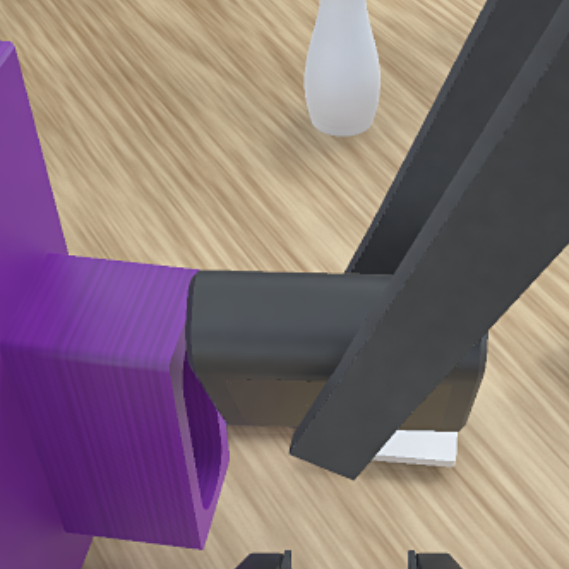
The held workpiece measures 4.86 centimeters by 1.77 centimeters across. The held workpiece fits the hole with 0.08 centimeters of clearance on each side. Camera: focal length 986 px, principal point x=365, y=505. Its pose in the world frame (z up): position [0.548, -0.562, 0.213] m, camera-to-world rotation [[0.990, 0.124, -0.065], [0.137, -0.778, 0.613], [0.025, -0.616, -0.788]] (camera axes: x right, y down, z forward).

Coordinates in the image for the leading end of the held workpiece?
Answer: x=210, y=354
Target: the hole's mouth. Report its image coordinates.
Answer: x=204, y=419
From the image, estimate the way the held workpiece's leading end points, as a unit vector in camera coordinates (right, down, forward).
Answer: [-1.00, -0.03, 0.02]
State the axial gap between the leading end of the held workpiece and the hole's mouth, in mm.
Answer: 7.8
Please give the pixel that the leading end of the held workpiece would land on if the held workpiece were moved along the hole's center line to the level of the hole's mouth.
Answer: x=169, y=350
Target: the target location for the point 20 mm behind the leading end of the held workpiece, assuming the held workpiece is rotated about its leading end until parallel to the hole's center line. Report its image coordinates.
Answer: x=318, y=367
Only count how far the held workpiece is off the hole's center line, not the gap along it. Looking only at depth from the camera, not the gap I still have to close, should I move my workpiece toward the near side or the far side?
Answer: Toward the far side.
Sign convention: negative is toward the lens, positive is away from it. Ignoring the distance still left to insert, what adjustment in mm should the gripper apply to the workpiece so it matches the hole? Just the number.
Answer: 32.5
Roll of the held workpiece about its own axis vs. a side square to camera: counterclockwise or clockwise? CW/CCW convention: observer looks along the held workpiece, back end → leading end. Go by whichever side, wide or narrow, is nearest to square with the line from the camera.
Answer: clockwise
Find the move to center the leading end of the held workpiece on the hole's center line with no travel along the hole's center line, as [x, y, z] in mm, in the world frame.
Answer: [0.0, 13.0, -32.5]
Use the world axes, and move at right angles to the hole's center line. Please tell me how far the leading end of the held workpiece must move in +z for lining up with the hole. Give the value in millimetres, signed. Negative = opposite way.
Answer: -32.5
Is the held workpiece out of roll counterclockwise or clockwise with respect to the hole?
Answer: counterclockwise
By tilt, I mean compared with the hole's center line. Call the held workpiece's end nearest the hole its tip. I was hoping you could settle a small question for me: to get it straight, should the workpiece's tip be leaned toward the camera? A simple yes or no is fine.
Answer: No
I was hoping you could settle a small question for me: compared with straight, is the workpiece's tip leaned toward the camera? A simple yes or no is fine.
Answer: Yes
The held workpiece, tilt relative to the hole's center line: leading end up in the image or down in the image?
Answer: down
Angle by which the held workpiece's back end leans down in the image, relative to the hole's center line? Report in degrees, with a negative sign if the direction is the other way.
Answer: -5
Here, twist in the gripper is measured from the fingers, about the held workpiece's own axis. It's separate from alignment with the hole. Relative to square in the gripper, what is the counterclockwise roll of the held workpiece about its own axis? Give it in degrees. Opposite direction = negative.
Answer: 29
